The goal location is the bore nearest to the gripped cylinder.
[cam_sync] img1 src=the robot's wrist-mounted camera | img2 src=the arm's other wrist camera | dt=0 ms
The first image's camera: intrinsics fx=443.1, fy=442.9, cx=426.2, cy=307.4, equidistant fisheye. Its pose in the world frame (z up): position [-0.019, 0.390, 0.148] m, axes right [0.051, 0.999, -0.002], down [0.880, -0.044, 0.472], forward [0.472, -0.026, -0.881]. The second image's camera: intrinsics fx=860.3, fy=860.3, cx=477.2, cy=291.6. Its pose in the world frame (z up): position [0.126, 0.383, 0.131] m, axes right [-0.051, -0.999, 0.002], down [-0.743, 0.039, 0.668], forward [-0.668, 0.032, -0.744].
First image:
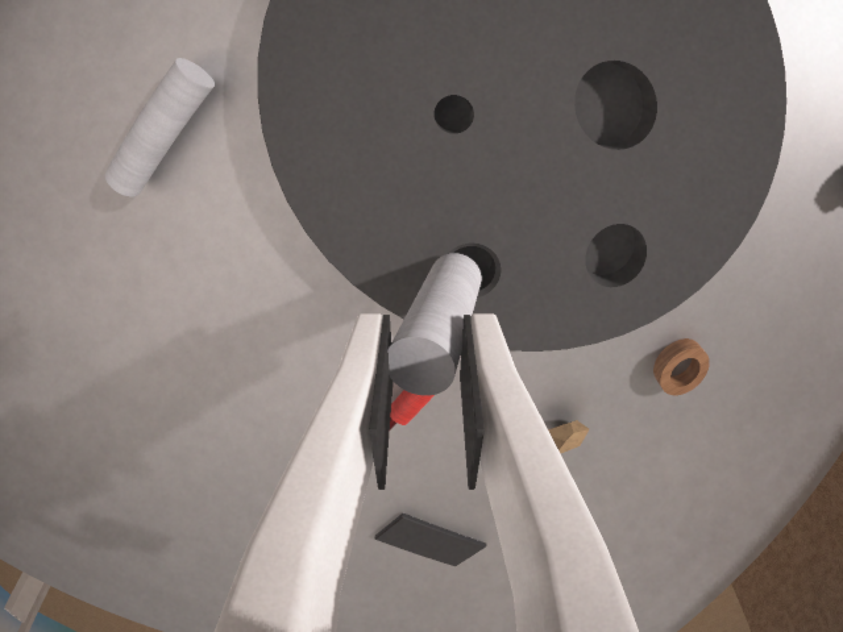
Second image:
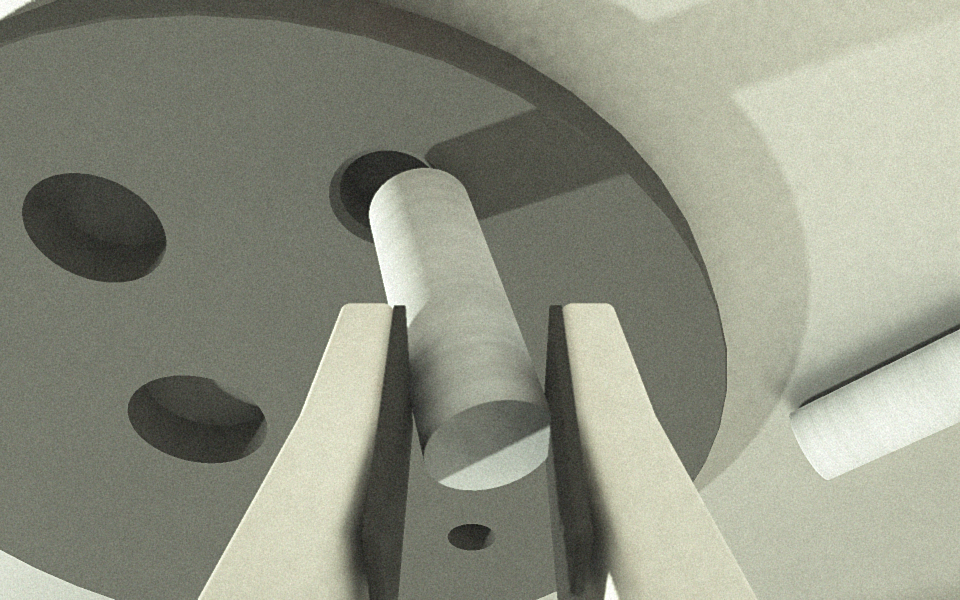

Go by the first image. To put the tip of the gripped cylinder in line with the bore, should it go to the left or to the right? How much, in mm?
5 mm right

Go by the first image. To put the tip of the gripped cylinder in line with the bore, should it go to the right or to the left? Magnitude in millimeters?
5 mm right
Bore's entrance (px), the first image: [470, 271]
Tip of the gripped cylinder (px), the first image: [455, 277]
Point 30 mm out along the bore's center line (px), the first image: [480, 315]
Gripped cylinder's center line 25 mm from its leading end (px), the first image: [440, 314]
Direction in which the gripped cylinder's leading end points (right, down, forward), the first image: [0.22, -0.47, 0.85]
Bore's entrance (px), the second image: [389, 199]
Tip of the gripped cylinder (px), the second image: [420, 211]
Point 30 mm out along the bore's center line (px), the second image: [374, 322]
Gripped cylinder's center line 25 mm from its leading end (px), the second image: [450, 310]
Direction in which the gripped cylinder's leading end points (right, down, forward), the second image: [-0.22, -0.64, 0.73]
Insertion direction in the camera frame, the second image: [0.00, -0.67, 0.74]
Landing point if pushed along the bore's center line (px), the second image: [421, 197]
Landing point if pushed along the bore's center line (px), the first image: [455, 272]
